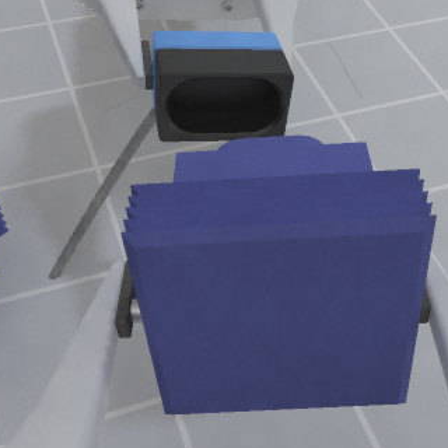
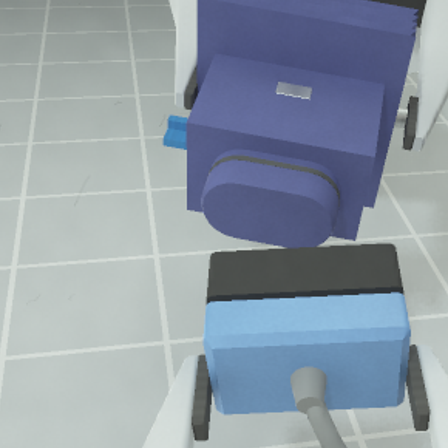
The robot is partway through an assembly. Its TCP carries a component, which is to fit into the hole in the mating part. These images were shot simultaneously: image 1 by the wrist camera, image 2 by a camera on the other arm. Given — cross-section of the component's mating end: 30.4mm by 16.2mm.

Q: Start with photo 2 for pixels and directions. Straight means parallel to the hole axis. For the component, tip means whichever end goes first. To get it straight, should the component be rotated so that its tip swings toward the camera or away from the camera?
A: Toward the camera

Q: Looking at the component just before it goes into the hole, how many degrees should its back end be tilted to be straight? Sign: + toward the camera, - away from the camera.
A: -3°

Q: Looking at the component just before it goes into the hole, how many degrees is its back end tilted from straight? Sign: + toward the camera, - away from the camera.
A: +3°

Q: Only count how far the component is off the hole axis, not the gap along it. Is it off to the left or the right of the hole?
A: left

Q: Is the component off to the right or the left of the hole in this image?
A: The left

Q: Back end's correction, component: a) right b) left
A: b

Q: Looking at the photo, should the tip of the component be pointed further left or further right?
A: It should be pointed further right.

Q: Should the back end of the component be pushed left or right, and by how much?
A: Left, 10°
